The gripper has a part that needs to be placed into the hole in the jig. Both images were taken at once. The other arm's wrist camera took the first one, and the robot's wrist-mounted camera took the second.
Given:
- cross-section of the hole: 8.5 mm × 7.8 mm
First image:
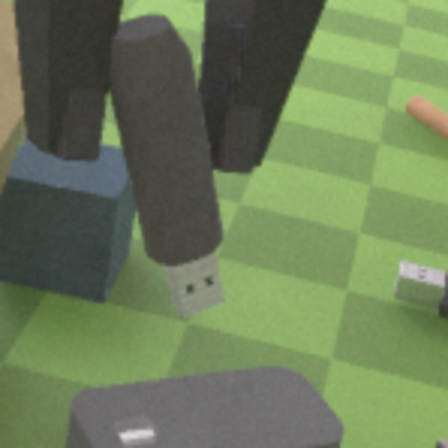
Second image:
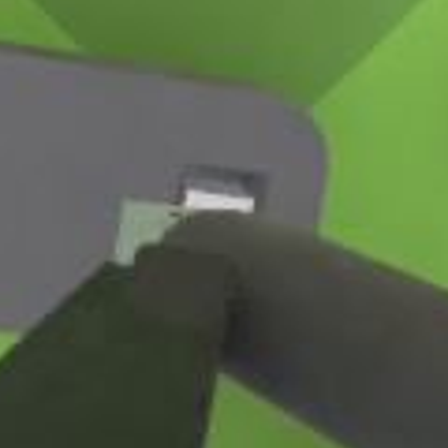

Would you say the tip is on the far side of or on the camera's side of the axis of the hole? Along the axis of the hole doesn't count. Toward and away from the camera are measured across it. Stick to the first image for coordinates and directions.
Far side
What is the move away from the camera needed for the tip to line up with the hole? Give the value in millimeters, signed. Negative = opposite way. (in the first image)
-3.8
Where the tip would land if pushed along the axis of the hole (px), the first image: (173, 424)
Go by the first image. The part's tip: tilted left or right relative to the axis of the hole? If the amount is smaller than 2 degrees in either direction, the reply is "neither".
Right
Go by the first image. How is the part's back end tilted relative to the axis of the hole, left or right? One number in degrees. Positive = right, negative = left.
-16.8
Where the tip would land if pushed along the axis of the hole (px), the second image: (142, 199)
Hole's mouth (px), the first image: (137, 431)
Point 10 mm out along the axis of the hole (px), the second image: (230, 224)
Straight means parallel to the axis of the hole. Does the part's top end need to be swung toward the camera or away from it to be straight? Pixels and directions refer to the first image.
The top end needs to be swung away from the camera.
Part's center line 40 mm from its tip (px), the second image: (412, 375)
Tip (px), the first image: (195, 299)
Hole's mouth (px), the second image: (219, 207)
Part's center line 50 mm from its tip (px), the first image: (144, 46)
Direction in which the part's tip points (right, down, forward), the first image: [0.20, 0.67, 0.72]
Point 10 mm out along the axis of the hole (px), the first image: (144, 386)
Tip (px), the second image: (161, 248)
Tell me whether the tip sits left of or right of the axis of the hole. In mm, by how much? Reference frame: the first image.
Right, 6.3 mm
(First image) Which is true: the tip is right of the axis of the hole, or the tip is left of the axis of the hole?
Right
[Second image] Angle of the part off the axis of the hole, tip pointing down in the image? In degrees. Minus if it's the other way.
-2.9
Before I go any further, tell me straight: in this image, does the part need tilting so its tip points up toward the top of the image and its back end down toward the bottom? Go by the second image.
No
